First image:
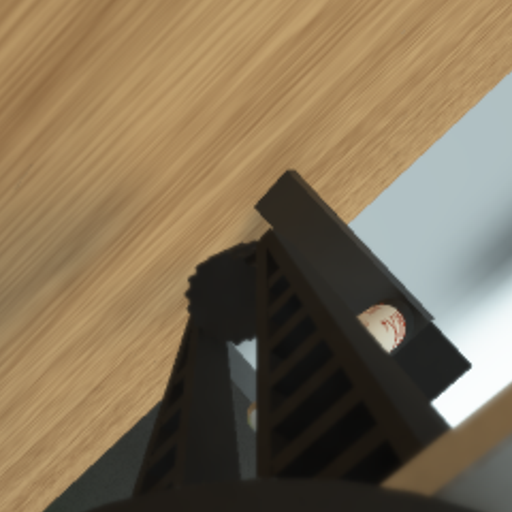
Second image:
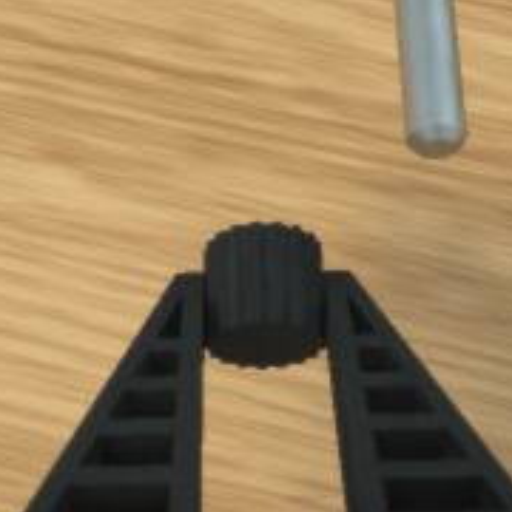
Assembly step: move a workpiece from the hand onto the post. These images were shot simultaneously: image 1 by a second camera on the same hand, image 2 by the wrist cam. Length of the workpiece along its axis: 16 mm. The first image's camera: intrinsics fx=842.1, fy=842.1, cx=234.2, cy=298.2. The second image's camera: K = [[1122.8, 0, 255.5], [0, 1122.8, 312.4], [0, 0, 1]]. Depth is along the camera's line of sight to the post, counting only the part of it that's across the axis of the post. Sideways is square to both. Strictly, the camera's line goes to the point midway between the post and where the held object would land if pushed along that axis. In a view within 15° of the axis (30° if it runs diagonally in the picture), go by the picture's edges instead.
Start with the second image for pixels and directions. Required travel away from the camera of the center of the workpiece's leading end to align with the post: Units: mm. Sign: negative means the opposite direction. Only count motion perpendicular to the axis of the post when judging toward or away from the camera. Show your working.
The second image: leading end at (263, 250), post at (437, 149)
The first image: leading end at (256, 282), post at (261, 420)
Let g be the gap along the axis, d the offset away from the second image's camera, and s the offset to the right in the second image
s ≈ -25.4 mm
In the second image it looks 11.9 mm out along the axis: 0.88 g + 0.48 d + 0.04 s = 11.9
In the first image it looks -22.7 mm across the axis (down is positive): -0.98 d + 0.19 s = -22.7
Solving: g = 4.7 mm, d = 18.2 mm
Answer: -18.2
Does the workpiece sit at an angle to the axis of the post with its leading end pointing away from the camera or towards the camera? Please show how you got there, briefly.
If it were straight, the workpiece would be seen about 66° from end-on
It's seen about 62° from end-on
Its back end leans 66 - 62 = 4° towards the camera, so its leading end points away from the camera
Answer: Away
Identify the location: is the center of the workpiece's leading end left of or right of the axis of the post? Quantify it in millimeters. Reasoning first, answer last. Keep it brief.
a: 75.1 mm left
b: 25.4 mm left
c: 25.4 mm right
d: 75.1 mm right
Leading end at (263, 250), post at (437, 149)
Gap along the axis ≈ 5.0 mm
Pushed straight on, it lands at (262, 219)
Its miss has a component of 178.0 px left
Scale that way ≈ 7.02 px/mm
Offset = 178.0 / 7.02 = 25.4 mm
Answer: b
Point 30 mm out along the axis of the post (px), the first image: (198, 469)
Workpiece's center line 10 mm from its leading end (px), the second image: (264, 310)
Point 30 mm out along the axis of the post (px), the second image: (456, 361)
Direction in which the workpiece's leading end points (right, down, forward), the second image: [-0.02, -0.91, 0.42]
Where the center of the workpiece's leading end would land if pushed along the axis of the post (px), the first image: (266, 279)
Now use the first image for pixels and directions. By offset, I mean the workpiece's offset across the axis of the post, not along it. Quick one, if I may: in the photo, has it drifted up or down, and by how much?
Up, 25.4 mm
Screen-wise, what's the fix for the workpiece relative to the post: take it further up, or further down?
Take it further down on the screen.
